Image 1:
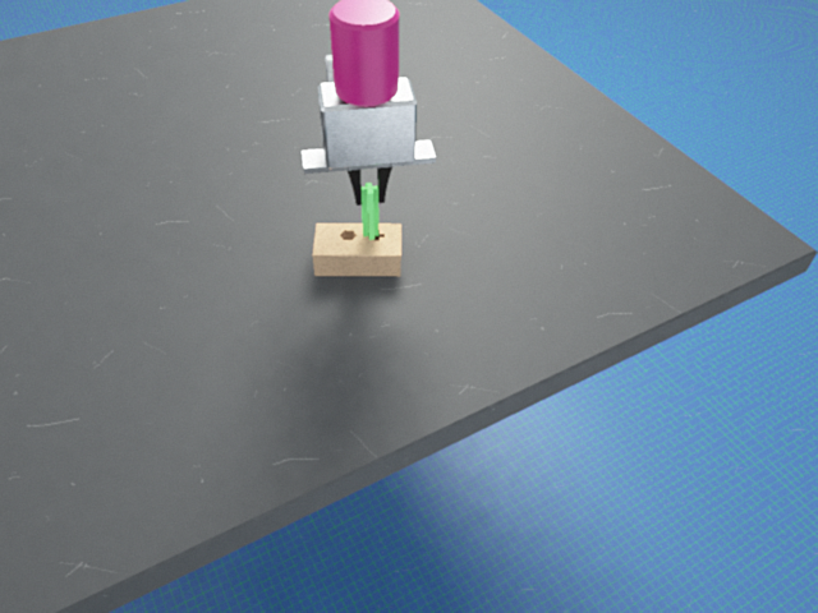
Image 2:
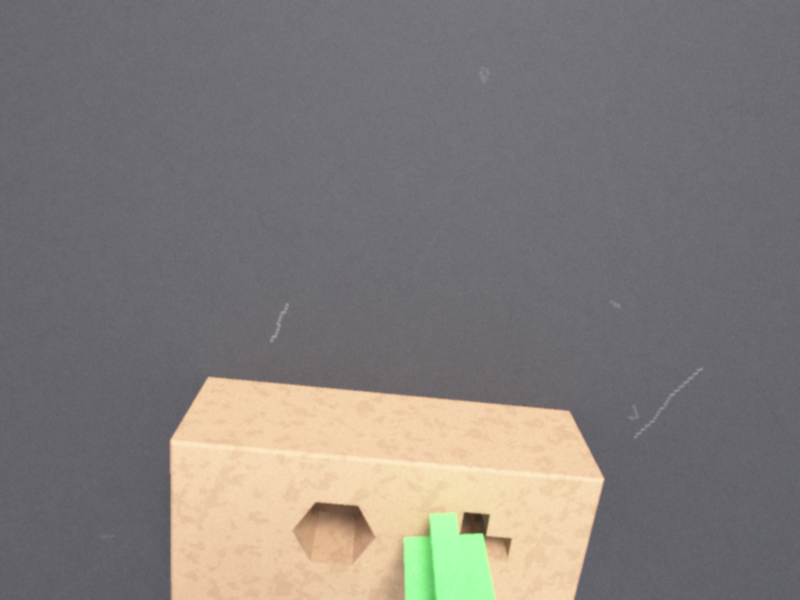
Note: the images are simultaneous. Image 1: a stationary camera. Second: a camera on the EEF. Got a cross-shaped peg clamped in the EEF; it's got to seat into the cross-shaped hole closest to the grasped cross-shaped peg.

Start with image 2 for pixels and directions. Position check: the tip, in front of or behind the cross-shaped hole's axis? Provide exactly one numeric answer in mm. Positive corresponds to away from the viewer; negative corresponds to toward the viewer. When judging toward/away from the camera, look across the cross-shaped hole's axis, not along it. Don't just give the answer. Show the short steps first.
Image 2: tip at [443, 542], cross-shaped hole at [471, 545]
Image 1: tip at [370, 235], cross-shaped hole at [376, 235]
Let g be the gap along the axis, d the offset away from image 2's camera, and s the offset to the right in image 2
s ≈ -5.0 mm
In image 2 it looks -1.2 mm out along the axis: 0.65 g + 0.76 d + 0.02 s = -1.2
In image 1 it looks 0.4 mm out along the axis: 0.74 g - 0.65 d + 0.14 s = 0.4
Solving: g = 0.1 mm, d = -1.6 mm
Final answer: -1.6

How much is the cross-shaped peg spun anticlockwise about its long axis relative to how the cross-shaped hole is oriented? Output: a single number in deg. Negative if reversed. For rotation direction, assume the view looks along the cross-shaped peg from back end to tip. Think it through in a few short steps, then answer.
Across its tip, its midline runs from [409, 544] to [477, 541]
Matched to the cross-shaped hole, that would run from [409, 540] to [477, 545]
So it's rolled about 9° anticlockwise
Final answer: 9
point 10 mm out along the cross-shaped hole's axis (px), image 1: [376, 226]
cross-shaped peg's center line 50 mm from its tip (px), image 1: [369, 190]
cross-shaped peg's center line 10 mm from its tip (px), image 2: [447, 583]
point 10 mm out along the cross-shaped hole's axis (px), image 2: [477, 585]
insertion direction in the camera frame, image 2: [-0.01, -0.33, 0.94]
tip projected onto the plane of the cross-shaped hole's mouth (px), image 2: [443, 542]
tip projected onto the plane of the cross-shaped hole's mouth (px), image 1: [370, 235]
